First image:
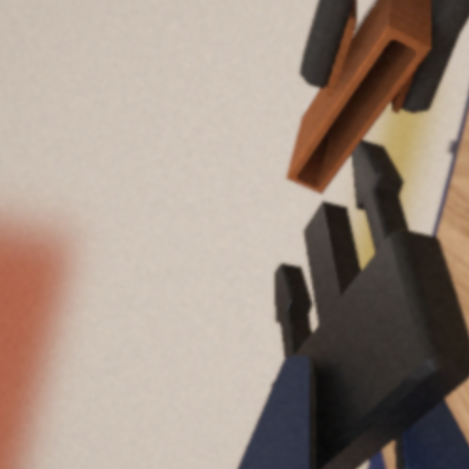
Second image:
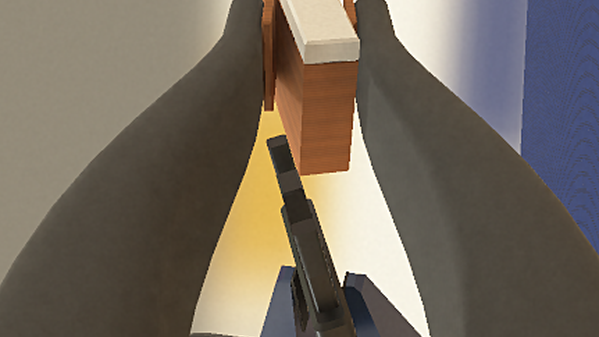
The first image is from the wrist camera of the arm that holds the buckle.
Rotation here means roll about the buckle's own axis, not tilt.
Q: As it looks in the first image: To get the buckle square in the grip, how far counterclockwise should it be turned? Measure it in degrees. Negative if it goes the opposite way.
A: 26
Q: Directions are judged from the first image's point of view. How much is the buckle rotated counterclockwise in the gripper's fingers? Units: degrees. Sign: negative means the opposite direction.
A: -26
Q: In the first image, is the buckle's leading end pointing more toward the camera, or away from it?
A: away
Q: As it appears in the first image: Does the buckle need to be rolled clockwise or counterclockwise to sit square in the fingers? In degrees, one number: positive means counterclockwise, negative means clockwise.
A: 26
